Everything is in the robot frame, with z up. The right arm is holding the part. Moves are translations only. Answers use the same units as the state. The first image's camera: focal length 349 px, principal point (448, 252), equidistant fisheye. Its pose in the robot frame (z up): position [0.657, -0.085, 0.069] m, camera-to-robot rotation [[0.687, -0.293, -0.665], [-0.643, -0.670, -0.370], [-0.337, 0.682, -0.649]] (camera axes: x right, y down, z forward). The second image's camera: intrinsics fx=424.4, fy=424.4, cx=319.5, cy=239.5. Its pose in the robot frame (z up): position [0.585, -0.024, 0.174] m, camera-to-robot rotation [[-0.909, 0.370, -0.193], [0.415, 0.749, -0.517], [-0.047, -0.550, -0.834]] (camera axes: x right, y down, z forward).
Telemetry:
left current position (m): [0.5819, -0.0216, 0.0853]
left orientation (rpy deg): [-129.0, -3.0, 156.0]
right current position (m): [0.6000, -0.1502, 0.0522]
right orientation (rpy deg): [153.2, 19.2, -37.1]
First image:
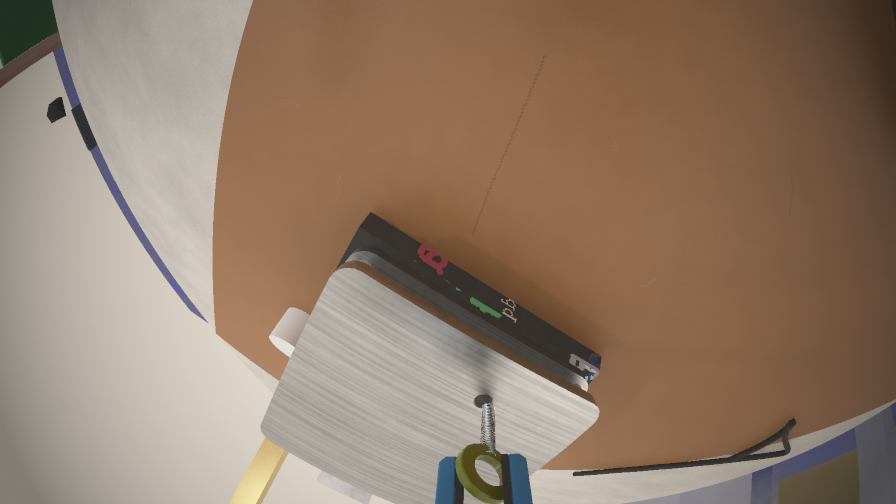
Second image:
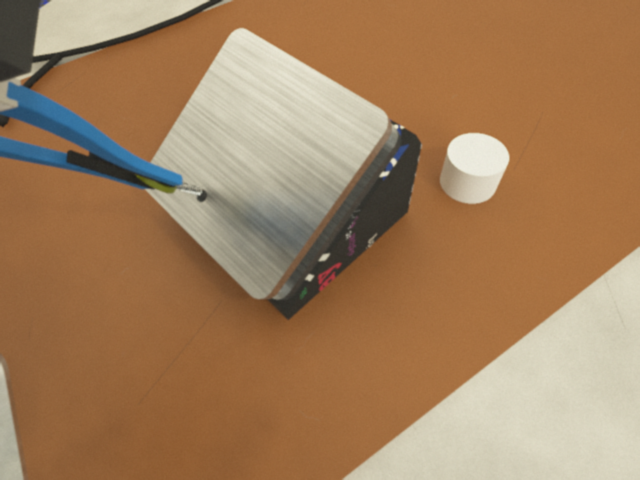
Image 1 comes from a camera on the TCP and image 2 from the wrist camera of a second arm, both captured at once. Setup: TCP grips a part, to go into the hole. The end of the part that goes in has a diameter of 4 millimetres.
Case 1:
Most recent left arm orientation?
[-129.0, -3.0, 156.0]
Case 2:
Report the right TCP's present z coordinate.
0.0522 m
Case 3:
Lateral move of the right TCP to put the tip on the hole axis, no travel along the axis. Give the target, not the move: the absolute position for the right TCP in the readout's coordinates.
[0.5998, -0.1478, 0.0518]
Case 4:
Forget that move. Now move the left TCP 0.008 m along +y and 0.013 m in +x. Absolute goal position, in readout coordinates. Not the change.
[0.5949, -0.0136, 0.0853]
